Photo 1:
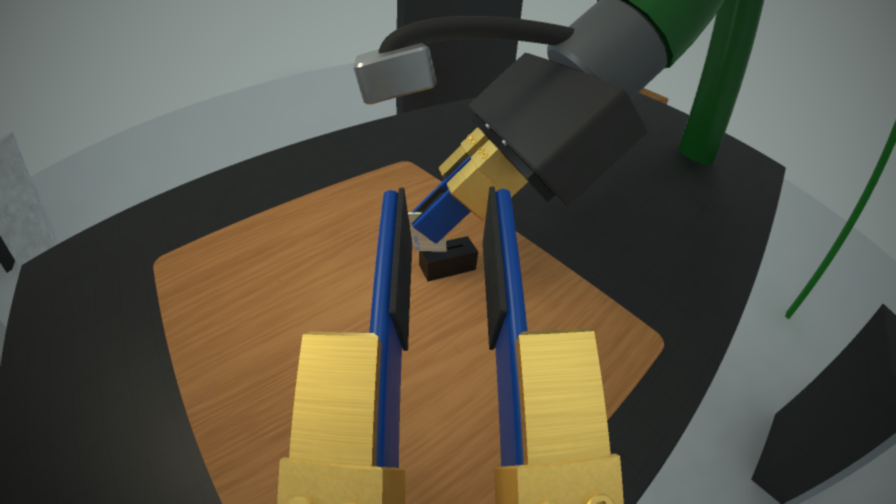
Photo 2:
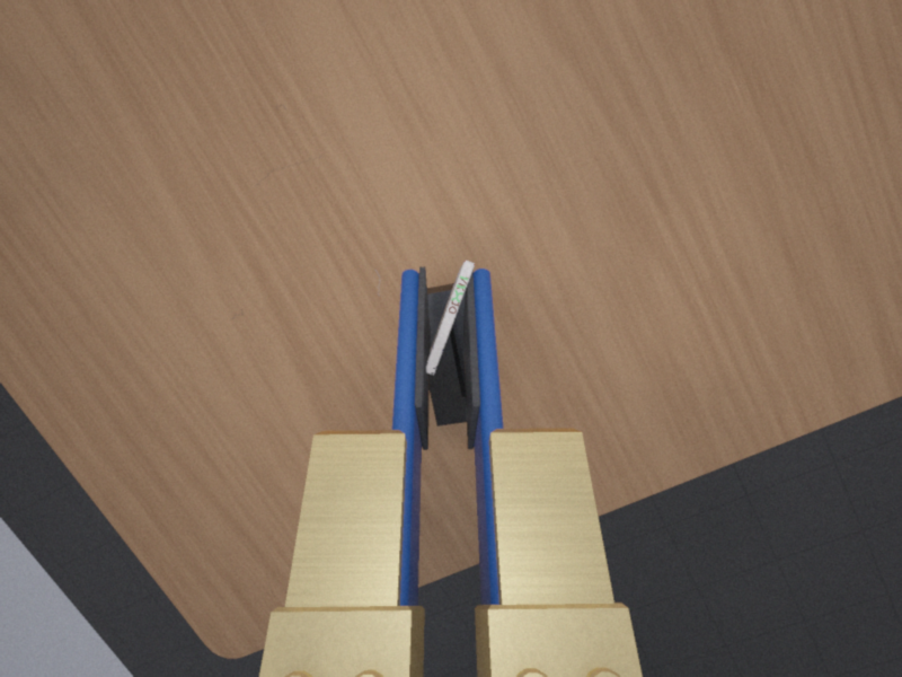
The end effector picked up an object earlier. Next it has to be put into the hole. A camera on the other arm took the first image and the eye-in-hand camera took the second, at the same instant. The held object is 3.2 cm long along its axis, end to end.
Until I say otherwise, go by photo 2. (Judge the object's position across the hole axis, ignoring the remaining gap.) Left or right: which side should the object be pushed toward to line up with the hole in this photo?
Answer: right
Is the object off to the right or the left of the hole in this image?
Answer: The left
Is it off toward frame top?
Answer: Yes
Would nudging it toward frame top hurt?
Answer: Yes
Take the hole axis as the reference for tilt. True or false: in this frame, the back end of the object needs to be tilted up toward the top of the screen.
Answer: False
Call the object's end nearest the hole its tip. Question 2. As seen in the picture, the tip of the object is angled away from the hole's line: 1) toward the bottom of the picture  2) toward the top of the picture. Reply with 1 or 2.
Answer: 1
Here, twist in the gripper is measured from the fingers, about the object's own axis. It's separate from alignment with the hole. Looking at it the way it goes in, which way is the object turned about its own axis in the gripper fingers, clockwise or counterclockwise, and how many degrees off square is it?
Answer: 20.8° clockwise
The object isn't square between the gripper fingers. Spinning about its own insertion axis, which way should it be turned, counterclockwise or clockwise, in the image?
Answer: counterclockwise
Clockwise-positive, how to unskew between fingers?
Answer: -20.8°
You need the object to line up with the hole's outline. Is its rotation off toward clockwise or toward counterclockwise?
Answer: It's off toward clockwise.
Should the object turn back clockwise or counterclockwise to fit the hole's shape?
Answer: counterclockwise
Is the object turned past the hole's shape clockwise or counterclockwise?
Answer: clockwise
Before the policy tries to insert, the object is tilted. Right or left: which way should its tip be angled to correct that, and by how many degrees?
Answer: Right, 5.0 degrees
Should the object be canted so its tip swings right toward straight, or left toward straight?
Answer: Right
